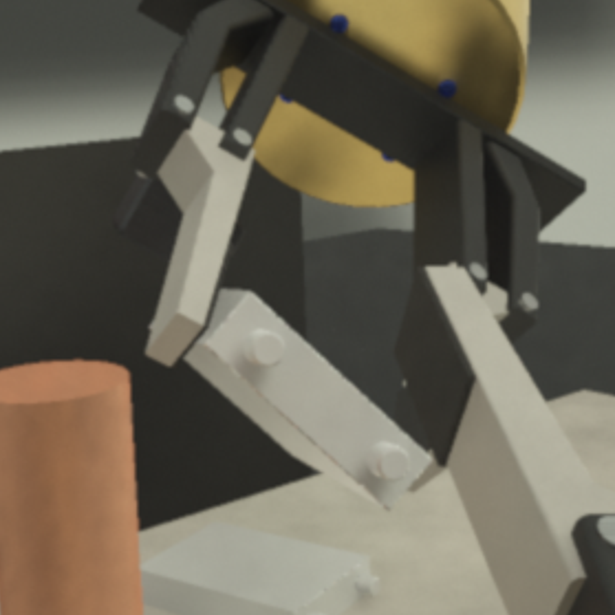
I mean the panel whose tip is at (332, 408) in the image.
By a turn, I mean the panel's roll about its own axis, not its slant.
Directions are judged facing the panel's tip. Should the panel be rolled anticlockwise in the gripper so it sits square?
Yes
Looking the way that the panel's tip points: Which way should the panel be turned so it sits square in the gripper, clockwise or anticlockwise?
Clockwise
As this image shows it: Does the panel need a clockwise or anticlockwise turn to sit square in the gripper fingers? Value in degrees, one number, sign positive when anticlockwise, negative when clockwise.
13.9
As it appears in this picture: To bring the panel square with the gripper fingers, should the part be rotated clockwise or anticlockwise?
Anticlockwise
